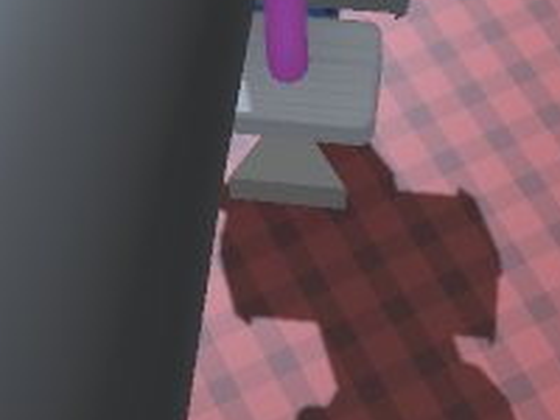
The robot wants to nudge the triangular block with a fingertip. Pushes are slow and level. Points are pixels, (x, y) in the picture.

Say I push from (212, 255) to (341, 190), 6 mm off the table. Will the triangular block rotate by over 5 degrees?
Yes
